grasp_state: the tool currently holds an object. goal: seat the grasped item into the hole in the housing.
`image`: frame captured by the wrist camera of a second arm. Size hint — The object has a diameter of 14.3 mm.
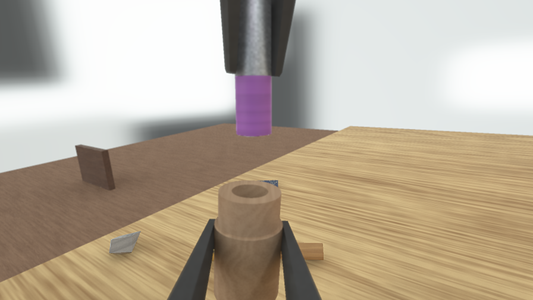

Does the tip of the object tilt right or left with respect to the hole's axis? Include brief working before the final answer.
Tip at [254, 134]
30 mm back along its center line: [252, 56]
If it were straight, that would be at [257, 56]
The difference has a component of 4.3 px left
At about 2.61 px/mm, that's 4.3 / 2.61 = 1.6 mm
Its rear end leans asin(1.6 / 30) = 3° that way, so its tip points right
Answer: right
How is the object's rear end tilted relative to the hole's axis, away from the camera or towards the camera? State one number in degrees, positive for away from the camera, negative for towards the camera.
+2
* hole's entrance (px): [250, 190]
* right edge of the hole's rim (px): [268, 191]
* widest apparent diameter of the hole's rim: 37 px
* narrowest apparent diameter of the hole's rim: 14 px
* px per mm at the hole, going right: 2.4
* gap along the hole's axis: 23.8 mm
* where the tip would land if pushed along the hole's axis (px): [251, 189]
